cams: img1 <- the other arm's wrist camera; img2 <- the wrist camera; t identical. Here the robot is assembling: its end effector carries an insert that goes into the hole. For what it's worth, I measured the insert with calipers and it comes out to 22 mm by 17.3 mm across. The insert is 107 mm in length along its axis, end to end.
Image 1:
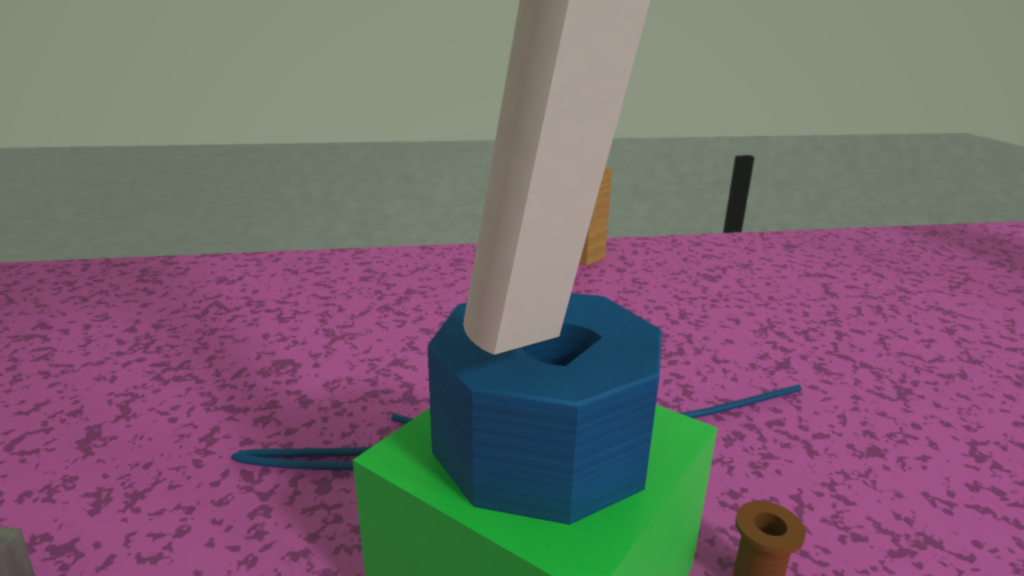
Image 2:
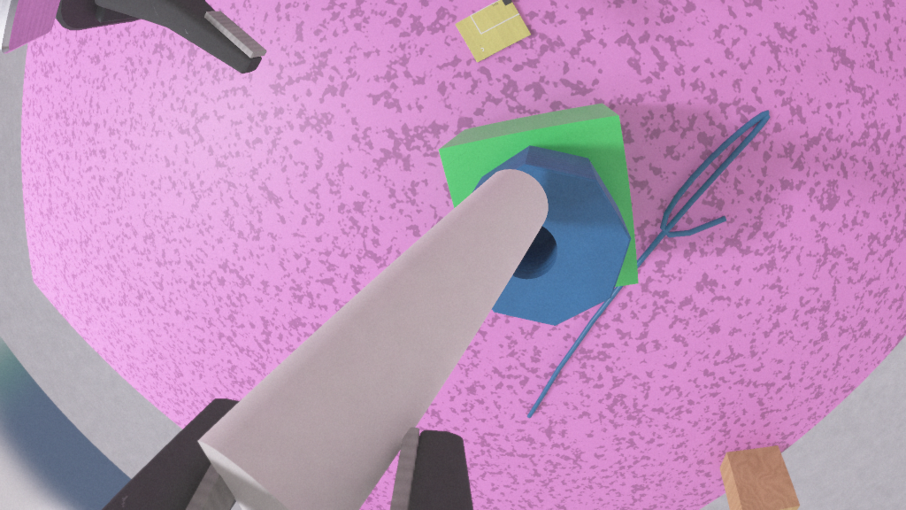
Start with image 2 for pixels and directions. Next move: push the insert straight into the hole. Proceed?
Not yet. Swing the insert's back end 11° right and 4° closer to the camera, pivoting on its tip. Twist it 18° counterclockwise, as seen from its back end. Move the insert 7.3 mm right and 20.6 mm farther from the camera. Then guide it straight in.
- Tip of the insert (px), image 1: x=511, y=329
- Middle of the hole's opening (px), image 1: x=563, y=343
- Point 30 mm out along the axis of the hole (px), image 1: x=569, y=233
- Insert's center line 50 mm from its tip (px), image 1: x=560, y=112
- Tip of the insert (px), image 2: x=513, y=203
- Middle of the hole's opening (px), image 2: x=526, y=251
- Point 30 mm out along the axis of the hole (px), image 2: x=519, y=293
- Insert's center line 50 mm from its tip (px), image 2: x=443, y=285
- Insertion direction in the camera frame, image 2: [0.22, -0.42, 0.88]
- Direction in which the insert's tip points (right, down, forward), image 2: [0.40, -0.44, 0.80]
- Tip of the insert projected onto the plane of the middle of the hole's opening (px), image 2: x=516, y=191
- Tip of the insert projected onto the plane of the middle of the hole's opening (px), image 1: x=510, y=378
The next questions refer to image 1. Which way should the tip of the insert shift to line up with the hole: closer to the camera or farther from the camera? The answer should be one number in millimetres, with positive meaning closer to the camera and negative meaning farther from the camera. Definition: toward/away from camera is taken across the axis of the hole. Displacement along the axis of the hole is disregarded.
-17.9
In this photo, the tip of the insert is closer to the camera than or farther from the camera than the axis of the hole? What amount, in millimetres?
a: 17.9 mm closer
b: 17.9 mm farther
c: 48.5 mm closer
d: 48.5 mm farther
a
